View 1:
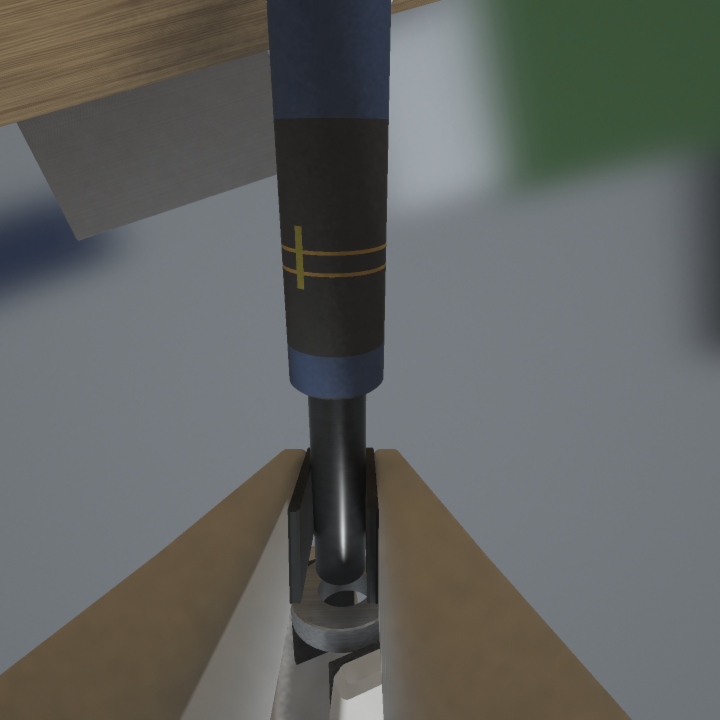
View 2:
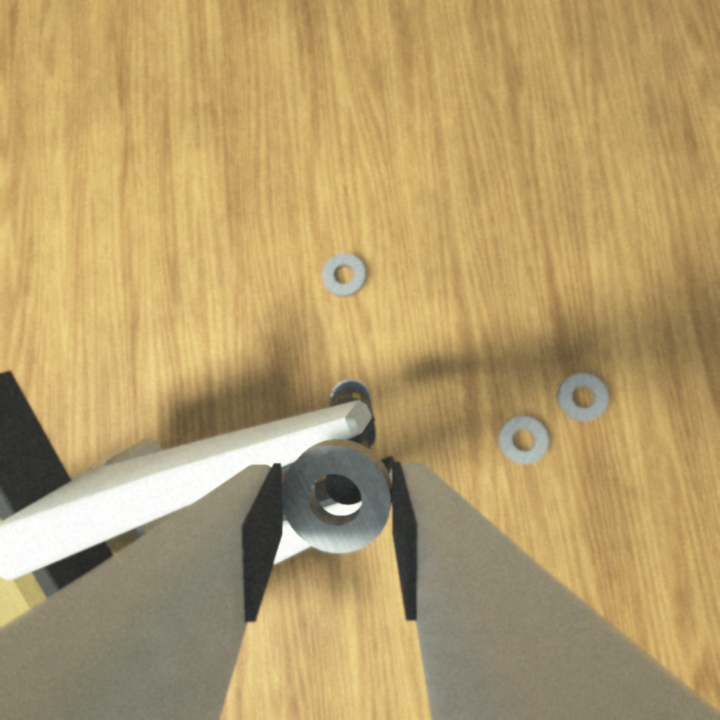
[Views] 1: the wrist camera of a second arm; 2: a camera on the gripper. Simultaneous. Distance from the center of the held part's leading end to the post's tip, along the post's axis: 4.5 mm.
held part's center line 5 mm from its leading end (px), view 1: (345, 607)
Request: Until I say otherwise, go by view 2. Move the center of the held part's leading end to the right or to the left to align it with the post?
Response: right
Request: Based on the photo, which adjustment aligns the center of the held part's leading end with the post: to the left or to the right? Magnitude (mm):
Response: right, 1.7 mm
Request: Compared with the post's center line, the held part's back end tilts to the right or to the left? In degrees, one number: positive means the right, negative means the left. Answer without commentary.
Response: -8.9
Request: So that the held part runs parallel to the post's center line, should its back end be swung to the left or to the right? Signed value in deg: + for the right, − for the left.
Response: 8.9
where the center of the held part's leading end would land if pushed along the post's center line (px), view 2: (340, 483)
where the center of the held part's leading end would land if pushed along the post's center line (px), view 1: (344, 571)
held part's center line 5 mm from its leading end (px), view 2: (335, 499)
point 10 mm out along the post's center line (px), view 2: (347, 500)
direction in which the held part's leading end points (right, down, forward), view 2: [0.14, -0.12, 0.98]
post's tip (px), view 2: (348, 483)
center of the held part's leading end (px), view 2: (339, 490)
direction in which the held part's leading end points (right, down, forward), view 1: [-0.06, -0.96, -0.27]
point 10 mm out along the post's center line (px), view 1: (341, 600)
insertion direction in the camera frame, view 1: [0.00, -0.92, -0.40]
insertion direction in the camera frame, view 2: [-0.01, -0.11, 0.99]
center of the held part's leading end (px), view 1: (344, 587)
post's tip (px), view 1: (340, 565)
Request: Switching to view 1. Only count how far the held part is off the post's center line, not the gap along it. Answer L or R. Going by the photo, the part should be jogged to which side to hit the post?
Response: L
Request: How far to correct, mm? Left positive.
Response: 0.7 mm
